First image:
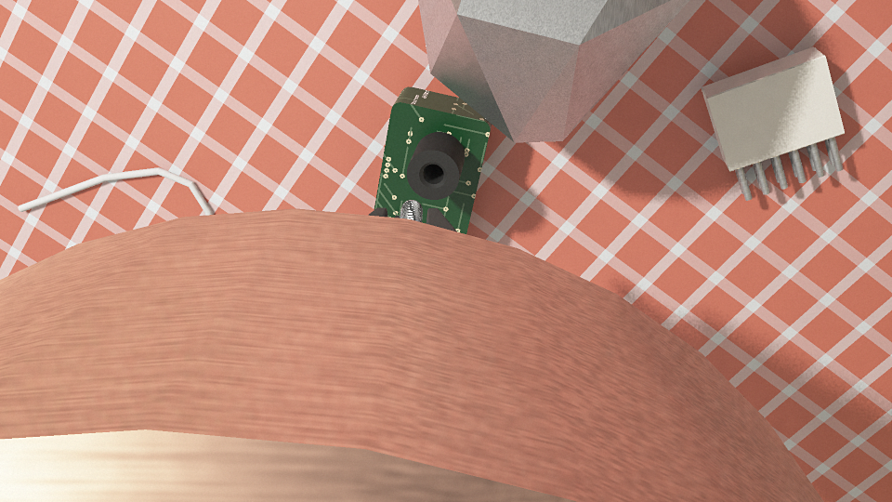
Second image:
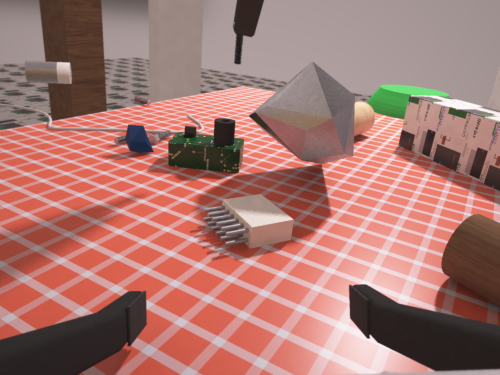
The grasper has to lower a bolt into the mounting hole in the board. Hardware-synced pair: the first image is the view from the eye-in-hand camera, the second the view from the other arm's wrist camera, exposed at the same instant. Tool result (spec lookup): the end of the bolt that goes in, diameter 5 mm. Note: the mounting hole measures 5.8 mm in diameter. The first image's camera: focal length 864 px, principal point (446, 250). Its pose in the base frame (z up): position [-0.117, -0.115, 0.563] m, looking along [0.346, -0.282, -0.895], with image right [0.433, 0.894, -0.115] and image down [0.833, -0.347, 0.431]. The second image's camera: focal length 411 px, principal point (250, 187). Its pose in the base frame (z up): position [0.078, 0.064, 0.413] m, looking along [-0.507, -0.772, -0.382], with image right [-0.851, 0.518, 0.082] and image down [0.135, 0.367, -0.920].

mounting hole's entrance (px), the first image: (432, 175)
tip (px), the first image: (412, 209)
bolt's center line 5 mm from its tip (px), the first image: (410, 218)
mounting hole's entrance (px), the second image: (225, 120)
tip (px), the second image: (237, 63)
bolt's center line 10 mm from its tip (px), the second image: (238, 47)
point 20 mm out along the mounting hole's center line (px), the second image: (226, 90)
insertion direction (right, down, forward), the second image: [-0.08, 0.92, 0.38]
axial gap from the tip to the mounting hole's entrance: 37.5 mm
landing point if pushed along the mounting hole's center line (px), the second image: (233, 121)
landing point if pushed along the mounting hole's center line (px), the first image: (433, 154)
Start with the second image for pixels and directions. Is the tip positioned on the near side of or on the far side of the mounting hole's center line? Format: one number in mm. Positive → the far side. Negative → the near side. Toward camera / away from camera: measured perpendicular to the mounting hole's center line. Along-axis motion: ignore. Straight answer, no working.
0.3
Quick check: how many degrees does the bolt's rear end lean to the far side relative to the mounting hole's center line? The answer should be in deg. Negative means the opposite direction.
-6
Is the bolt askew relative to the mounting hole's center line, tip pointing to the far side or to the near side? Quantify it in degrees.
6° to the far side
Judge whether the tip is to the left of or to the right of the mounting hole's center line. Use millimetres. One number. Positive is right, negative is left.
5.9
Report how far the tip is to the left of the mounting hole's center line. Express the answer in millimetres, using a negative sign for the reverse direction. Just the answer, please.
-5.9
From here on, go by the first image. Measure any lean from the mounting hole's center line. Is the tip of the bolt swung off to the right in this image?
No.
